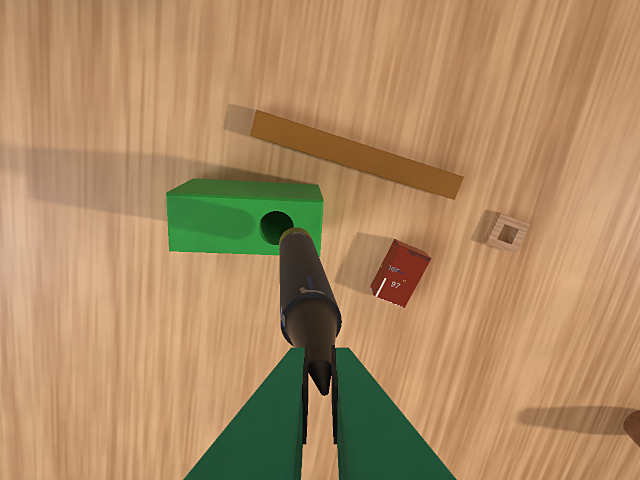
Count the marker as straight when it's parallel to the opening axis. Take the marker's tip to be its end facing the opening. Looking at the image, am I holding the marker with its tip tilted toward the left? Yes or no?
Yes
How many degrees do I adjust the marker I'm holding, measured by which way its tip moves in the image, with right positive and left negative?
2°
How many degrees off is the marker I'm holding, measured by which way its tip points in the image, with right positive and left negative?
-2°
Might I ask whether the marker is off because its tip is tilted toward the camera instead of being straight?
No
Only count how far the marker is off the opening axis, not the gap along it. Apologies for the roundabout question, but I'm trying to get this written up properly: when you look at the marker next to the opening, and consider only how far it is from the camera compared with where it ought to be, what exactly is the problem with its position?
It's too far from the camera
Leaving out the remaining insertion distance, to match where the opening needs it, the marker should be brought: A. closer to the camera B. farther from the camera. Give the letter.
A
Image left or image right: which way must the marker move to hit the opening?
Image left
